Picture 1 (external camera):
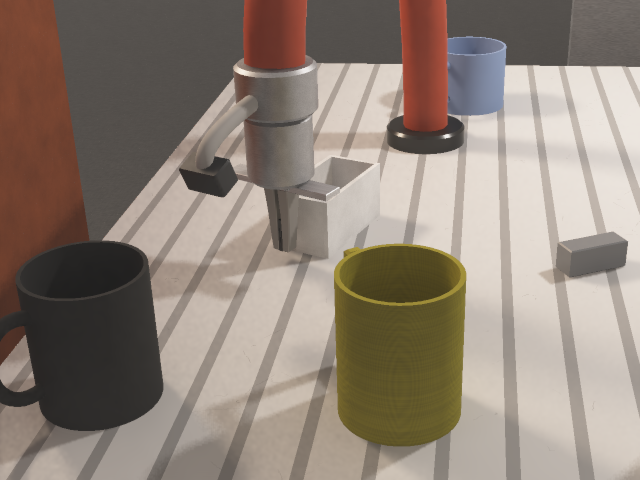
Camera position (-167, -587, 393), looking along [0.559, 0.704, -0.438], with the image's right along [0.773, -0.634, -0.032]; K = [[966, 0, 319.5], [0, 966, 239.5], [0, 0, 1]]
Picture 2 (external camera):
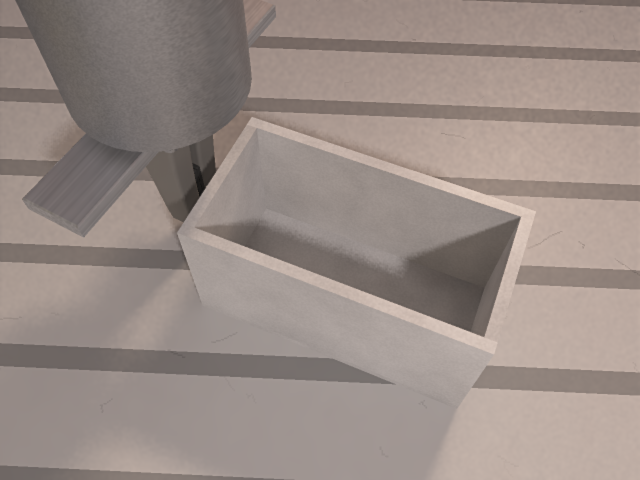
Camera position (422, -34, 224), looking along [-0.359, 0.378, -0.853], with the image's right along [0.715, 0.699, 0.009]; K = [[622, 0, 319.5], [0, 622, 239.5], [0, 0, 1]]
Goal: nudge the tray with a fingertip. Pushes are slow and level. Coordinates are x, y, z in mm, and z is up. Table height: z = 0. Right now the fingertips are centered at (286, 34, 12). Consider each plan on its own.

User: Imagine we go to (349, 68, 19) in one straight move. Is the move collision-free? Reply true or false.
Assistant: false

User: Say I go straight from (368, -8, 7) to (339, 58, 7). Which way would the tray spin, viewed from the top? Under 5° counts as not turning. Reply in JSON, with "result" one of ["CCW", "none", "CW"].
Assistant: {"result": "CW"}

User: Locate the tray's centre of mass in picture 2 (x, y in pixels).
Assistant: (353, 268)

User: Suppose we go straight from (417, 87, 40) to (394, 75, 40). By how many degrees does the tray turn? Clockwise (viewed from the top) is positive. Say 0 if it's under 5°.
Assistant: 0

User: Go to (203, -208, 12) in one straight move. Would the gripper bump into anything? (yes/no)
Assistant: yes

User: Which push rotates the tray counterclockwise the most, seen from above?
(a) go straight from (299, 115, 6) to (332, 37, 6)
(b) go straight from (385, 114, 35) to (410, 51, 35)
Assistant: (a)
